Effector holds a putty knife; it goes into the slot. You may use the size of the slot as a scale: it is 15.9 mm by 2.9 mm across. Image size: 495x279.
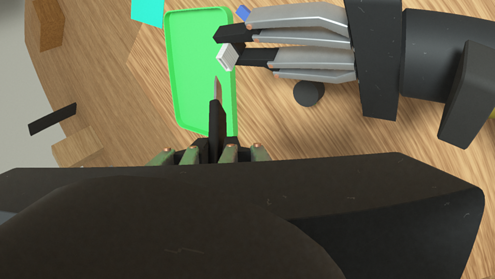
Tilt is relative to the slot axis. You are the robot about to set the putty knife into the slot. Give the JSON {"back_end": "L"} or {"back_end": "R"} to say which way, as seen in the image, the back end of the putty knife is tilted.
{"back_end": "R"}
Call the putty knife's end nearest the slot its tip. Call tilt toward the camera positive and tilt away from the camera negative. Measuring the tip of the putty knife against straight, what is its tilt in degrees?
-20°
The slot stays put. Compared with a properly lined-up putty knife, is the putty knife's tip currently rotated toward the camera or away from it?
The tip is rotated 20° away from the camera.
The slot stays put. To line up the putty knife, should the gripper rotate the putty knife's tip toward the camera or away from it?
Rotate the tip 20° toward the camera.
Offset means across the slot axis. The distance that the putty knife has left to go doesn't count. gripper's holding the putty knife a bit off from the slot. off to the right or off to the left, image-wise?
to the right
